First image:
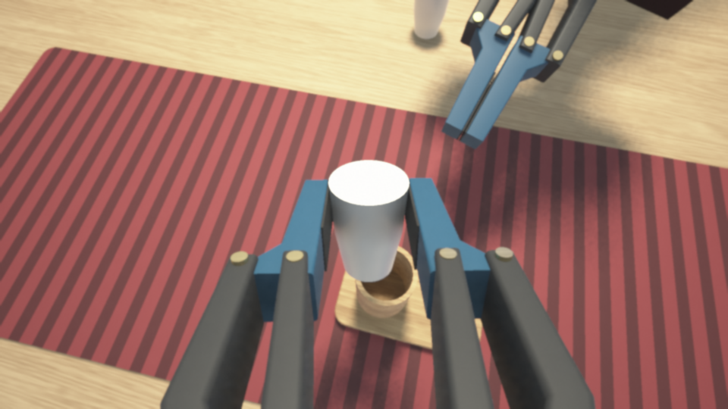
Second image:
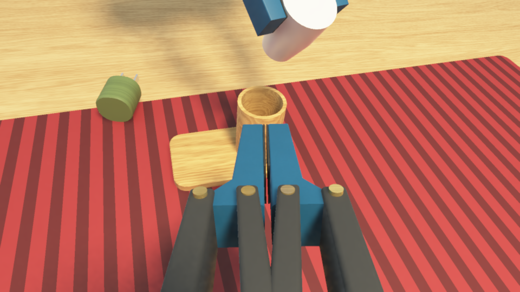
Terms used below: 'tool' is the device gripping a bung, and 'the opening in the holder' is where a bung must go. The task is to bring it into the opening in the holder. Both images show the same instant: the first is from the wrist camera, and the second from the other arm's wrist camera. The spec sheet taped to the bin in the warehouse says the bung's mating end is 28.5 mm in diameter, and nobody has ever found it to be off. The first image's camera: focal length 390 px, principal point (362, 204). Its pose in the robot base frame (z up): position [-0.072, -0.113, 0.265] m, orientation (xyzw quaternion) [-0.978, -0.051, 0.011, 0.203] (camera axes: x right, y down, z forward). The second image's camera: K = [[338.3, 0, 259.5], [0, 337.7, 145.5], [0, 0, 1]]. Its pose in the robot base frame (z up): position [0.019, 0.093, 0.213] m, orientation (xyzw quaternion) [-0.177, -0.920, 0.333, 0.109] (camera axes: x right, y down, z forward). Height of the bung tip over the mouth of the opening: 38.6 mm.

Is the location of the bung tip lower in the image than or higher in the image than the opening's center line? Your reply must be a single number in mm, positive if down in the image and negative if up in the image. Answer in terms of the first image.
+4.6

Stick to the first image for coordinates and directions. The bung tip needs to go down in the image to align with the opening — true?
no

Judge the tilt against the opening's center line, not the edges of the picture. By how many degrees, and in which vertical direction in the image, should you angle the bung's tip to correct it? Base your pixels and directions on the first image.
29° up

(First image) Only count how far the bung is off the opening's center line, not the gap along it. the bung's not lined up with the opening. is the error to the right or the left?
to the left

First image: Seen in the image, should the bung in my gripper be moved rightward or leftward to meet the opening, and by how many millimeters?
Rightward, 10.4 mm
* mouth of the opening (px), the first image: (386, 273)
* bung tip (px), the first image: (368, 263)
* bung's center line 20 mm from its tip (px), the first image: (368, 229)
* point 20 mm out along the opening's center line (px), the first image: (388, 264)
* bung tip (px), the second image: (278, 45)
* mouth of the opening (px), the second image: (262, 101)
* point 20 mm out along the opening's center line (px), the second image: (265, 78)
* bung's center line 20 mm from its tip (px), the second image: (291, 28)
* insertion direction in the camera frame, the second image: [-0.08, 0.65, 0.76]
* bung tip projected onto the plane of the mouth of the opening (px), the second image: (271, 93)
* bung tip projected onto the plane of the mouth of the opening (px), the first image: (367, 282)

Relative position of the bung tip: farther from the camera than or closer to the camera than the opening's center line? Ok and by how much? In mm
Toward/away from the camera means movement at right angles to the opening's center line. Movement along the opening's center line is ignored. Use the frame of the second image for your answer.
9.7 mm farther
